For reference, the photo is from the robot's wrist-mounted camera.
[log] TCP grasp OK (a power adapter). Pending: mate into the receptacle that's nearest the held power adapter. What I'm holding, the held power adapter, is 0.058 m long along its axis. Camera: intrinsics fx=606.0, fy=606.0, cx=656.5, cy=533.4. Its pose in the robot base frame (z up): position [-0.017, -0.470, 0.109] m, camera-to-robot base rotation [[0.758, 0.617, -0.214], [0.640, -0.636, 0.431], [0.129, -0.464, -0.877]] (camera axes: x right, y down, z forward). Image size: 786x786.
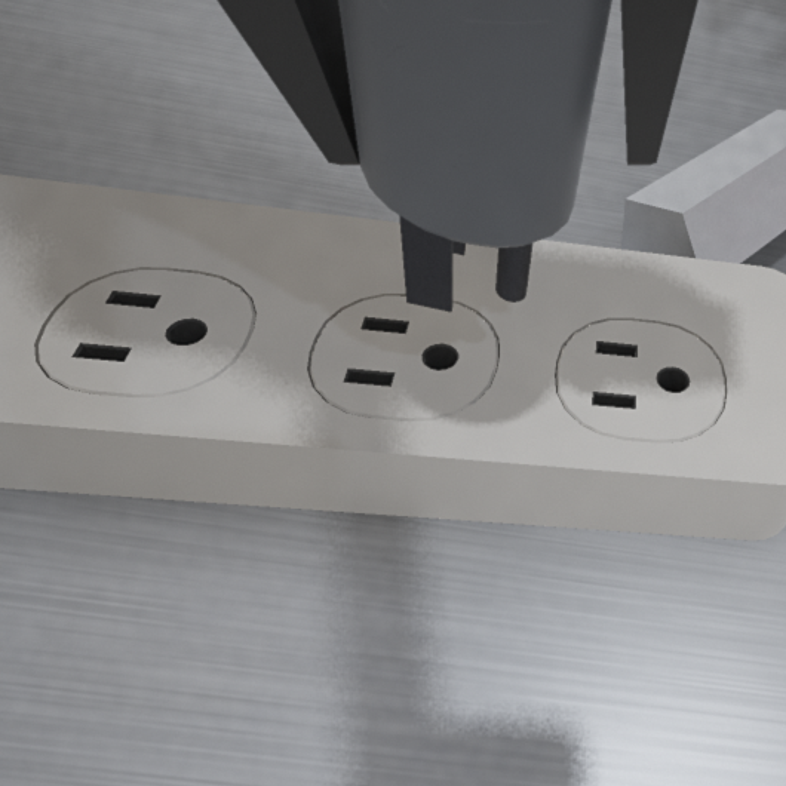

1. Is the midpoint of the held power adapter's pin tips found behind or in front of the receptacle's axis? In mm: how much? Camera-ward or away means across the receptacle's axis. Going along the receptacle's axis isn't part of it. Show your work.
Leading end at [472, 284], receptacle at [406, 353]
Gap along the axis ≈ 19.0 mm
Pushed straight in, it lands at [486, 370]
Its miss has a component of 29.0 px toward the viewer
Scale that way ≈ 4.18 px/mm
Offset = 29.0 / 4.18 = 6.9 mm
Final answer: in front, 6.9 mm
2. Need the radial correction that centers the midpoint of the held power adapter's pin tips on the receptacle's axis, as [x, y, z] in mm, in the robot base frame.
[-12.6, -7.5, 0.0]
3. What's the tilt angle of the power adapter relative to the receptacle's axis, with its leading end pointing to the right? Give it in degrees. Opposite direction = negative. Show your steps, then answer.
Leading end at [472, 284]
30 mm back along its center line: [479, 72]
If it were straight, that would be at [435, 63]
The difference has a component of 41.4 px to the right
At about 9.09 px/mm, that's 41.4 / 9.09 = 4.6 mm
Its top leans asin(4.6 / 30) = 9° that way, so its leading end points to the left
Final answer: -9
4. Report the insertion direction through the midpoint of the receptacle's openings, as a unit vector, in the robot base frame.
[0.00, 0.00, -1.00]
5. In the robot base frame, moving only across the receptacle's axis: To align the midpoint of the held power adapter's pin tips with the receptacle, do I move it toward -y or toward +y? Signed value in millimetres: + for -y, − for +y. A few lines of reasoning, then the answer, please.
Move to the right ≈ -12.9 mm, along [0.51, 0.86, 0.00]
Move away from the viewer ≈ 6.9 mm, along [-0.86, 0.51, 0.00]
y: -12.9 × 0.86 + 6.9 × 0.51 = -7.6 mm
Final answer: 7.6
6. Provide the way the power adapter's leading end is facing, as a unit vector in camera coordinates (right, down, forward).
[-0.28, 0.45, 0.84]
